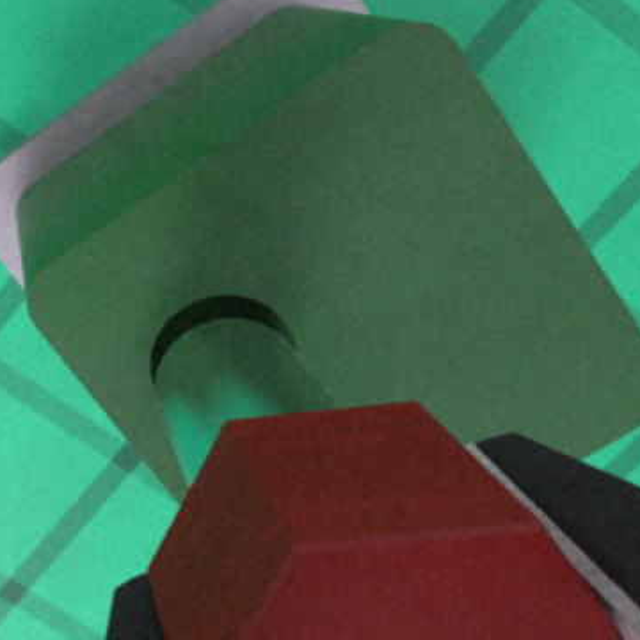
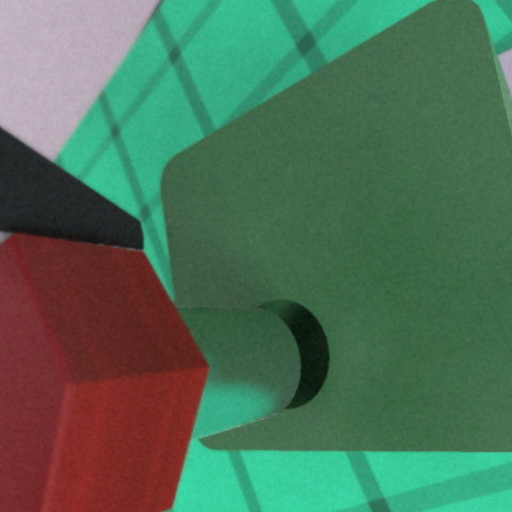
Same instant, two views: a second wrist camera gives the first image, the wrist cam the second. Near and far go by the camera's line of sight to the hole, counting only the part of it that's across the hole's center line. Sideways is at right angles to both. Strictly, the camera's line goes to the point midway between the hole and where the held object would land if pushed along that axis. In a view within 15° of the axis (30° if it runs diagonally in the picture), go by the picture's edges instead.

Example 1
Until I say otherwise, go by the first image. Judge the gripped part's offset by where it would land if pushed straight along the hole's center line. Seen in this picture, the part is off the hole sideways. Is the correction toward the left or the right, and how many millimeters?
Toward the right, 1.2 mm
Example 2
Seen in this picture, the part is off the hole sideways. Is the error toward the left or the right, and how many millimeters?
Toward the left, 1.2 mm
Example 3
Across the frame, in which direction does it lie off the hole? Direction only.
left
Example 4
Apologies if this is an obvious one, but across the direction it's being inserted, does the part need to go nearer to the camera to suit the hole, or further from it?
further
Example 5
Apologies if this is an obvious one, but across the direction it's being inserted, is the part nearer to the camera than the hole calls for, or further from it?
nearer
